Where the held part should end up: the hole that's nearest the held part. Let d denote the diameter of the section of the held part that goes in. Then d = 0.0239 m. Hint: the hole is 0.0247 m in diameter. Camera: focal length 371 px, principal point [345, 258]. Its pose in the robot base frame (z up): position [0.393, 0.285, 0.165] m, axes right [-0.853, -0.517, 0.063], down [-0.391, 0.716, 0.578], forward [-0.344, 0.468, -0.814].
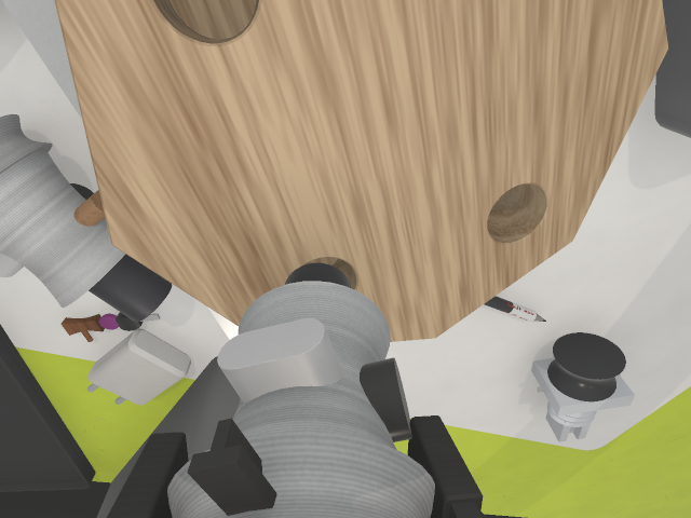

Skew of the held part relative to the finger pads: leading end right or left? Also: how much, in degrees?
4.6° right
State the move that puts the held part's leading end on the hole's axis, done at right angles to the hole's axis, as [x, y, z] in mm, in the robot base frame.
[-3.1, -0.6, -0.4]
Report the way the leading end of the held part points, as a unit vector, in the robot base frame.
[-0.06, 0.04, -1.00]
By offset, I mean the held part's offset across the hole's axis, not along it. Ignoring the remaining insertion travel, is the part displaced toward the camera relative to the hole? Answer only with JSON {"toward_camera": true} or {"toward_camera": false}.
{"toward_camera": true}
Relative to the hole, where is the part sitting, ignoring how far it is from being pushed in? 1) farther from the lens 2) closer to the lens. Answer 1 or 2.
2
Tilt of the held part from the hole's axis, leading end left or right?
Right
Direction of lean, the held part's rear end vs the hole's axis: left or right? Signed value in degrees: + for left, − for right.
11.2
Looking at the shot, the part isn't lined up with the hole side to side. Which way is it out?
Left
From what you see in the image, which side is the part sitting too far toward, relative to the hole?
The left
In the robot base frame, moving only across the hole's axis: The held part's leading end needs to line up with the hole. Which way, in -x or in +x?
-x
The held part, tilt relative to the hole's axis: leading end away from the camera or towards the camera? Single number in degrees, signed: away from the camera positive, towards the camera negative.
3.2
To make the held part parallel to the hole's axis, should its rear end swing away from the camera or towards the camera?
Away
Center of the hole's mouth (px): [324, 286]
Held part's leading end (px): [317, 289]
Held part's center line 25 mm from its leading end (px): [315, 338]
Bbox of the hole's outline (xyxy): [291, 258, 356, 312]
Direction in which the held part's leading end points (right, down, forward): [-0.03, -0.53, 0.85]
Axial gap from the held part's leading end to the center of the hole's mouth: 2.4 mm
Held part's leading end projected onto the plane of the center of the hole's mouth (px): [316, 285]
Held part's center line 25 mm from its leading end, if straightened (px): [331, 337]
